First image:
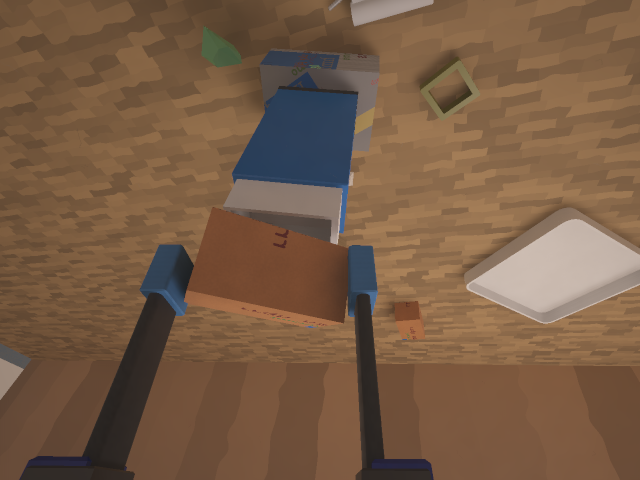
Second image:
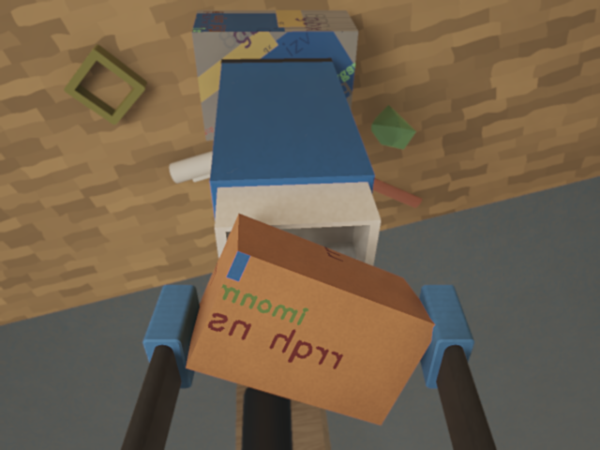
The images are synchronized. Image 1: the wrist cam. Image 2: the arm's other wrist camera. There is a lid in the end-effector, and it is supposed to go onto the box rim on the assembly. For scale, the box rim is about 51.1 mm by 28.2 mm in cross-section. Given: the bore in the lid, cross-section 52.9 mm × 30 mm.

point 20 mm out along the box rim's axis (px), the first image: (272,268)
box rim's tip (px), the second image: (298,257)

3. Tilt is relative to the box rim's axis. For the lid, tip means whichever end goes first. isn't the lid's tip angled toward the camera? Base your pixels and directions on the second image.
no

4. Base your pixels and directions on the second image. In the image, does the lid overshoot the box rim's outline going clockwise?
Yes.

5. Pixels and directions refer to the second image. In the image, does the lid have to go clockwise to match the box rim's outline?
No.
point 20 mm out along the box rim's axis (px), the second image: (304,304)
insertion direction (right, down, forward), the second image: [-0.10, -0.65, 0.75]

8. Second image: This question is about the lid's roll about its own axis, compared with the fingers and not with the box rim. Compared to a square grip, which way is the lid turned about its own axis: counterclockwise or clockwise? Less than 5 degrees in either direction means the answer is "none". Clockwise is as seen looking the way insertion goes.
clockwise
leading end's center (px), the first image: (275,242)
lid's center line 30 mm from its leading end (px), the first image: (260,311)
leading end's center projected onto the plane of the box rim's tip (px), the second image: (299,269)
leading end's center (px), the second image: (302,292)
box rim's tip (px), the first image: (282,234)

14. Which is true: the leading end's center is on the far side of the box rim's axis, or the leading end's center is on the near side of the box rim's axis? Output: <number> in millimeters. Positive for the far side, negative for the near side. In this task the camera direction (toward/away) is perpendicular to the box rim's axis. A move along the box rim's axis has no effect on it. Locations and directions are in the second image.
5.9

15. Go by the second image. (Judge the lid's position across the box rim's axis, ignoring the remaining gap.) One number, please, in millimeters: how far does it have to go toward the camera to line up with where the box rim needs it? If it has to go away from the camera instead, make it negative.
+5.9 mm
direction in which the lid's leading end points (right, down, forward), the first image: [0.14, -0.92, 0.37]
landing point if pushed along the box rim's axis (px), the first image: (280,225)
